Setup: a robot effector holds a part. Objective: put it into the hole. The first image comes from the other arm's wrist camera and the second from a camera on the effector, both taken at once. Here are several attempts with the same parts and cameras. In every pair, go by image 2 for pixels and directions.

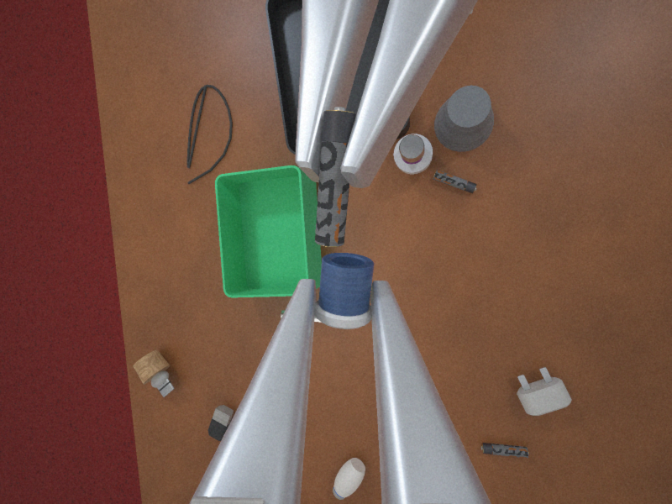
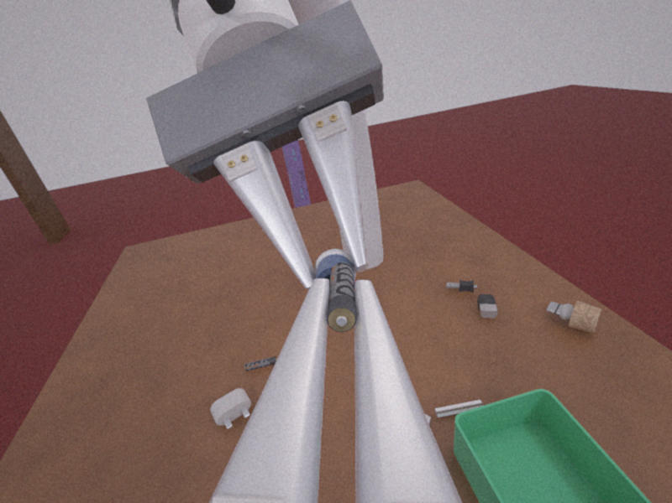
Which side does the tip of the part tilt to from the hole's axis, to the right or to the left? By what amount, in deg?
0°
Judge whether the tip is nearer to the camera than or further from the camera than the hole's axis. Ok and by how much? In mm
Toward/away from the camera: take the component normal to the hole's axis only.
Nearer, 11.0 mm
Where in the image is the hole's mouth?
[334, 285]
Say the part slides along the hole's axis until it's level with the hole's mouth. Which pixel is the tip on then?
[342, 265]
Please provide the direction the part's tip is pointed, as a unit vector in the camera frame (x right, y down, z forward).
[0.02, -0.33, 0.94]

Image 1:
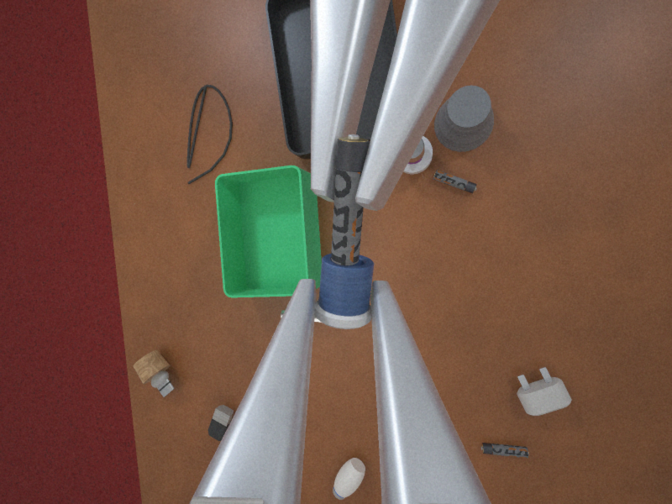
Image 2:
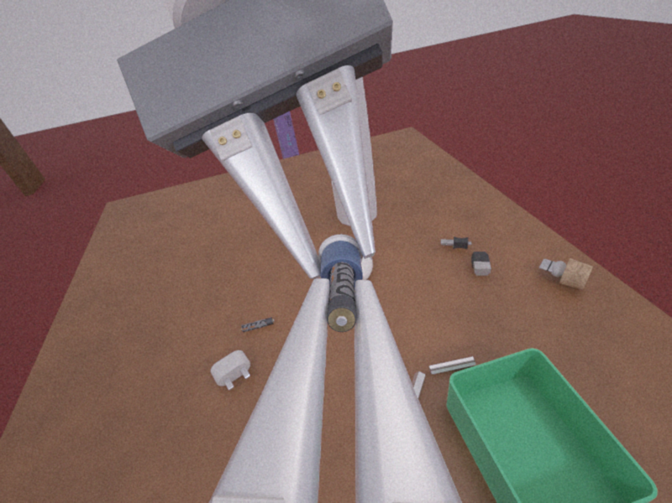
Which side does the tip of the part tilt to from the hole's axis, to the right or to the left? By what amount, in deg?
Right, 2°
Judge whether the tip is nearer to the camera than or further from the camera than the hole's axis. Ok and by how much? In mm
Nearer, 3.3 mm
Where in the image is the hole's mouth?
[341, 277]
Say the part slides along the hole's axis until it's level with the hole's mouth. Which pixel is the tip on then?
[342, 271]
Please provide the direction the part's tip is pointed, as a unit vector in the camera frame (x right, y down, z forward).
[0.02, -0.33, 0.94]

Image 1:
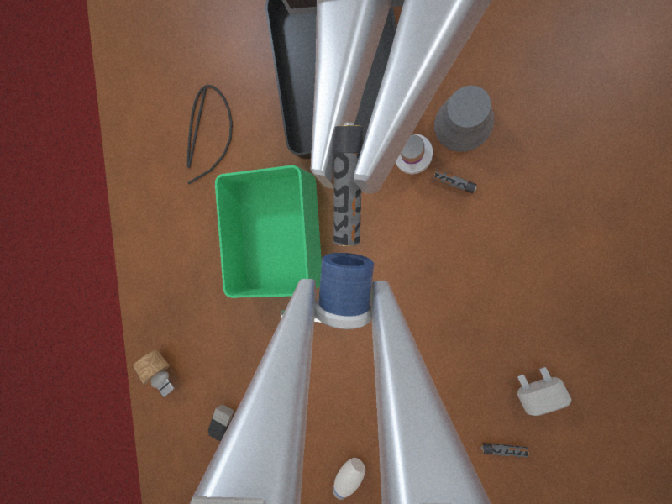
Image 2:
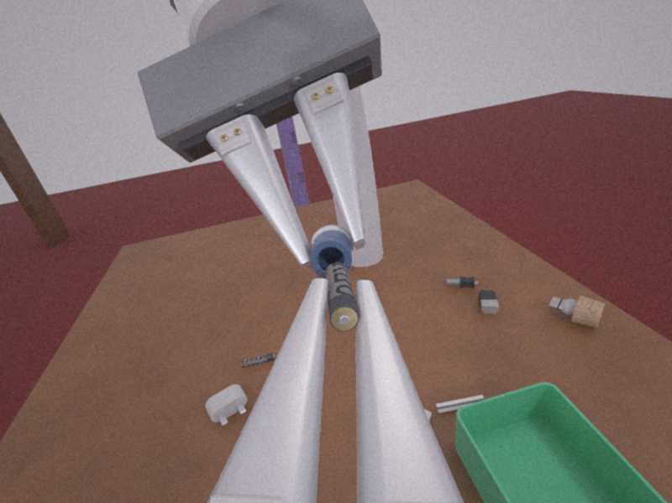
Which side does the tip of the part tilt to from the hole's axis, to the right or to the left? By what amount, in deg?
Left, 5°
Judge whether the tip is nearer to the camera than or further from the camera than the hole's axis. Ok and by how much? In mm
Further, 4.1 mm
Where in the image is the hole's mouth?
[330, 260]
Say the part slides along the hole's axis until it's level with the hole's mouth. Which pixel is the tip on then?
[336, 268]
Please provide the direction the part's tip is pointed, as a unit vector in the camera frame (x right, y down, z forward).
[-0.06, -0.32, 0.95]
